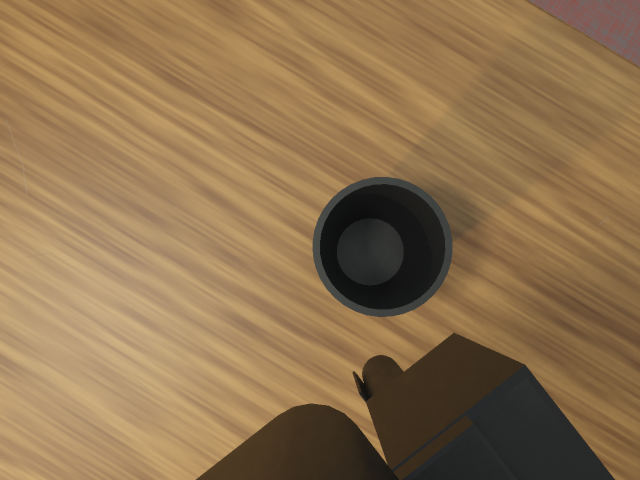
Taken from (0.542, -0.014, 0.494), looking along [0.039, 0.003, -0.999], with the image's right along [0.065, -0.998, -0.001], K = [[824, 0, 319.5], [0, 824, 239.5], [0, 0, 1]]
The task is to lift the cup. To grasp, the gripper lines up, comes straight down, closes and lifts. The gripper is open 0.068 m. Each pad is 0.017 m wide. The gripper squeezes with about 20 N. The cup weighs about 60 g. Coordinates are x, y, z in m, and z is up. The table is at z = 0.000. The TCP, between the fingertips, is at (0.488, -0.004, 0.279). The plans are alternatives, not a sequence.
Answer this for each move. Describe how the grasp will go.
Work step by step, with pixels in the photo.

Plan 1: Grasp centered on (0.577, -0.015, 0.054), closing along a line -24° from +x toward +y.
Open fingertips: (296, 264) and (356, 152)
Their height above the table: 0.054 m
Way in: clear.
The fingers overlap it by 0.047 m from their tips.
They meet a corner or a slope.
That's too steep for friction to hold.
Answer: It slips out as the fingers close.

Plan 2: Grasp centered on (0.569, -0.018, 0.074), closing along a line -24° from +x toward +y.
Open fingertips: (299, 280) and (362, 163)
Their height above the table: 0.074 m
Way in: clear.
The fingers overlap it by 0.028 m from their tips.
They meet a corner or a slope.
That's too steep for friction to hold.
Answer: It slips out as the fingers close.
